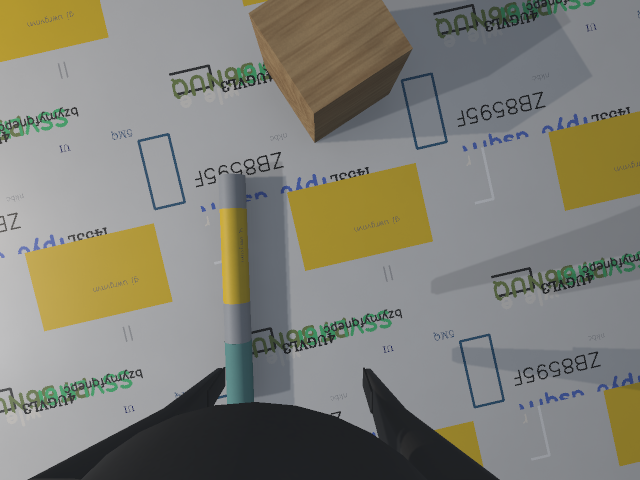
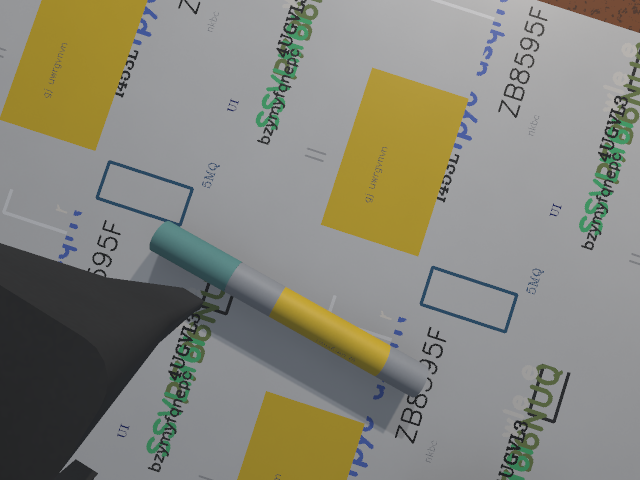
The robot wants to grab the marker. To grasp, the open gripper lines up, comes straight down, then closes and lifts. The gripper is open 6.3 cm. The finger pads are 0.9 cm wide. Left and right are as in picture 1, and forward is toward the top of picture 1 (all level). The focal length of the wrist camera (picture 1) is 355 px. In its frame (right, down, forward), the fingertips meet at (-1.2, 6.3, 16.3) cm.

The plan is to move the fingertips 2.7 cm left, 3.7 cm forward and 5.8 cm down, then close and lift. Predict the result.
It's held firmly, and lifts cleanly.

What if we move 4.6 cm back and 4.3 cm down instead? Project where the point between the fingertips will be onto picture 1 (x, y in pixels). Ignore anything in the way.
(299, 423)

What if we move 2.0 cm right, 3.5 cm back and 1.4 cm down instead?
(335, 434)
